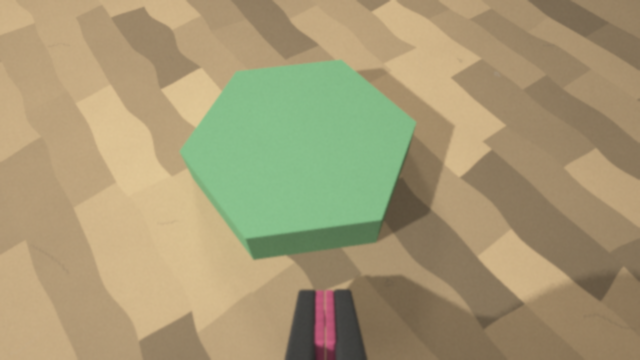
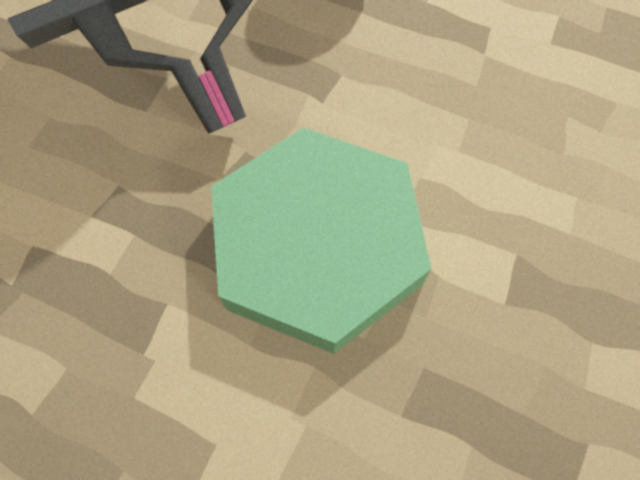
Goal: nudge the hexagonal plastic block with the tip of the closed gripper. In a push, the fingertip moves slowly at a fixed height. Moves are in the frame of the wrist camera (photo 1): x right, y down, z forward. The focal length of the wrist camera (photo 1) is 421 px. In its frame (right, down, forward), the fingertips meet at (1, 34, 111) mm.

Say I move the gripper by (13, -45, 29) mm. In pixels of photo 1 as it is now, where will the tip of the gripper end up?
(363, 145)

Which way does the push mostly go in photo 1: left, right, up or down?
up

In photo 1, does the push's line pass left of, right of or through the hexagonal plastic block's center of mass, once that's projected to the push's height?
Right of it

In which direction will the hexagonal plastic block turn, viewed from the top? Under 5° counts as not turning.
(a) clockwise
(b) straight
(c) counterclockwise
c

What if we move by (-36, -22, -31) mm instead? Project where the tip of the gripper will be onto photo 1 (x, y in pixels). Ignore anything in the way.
(135, 243)
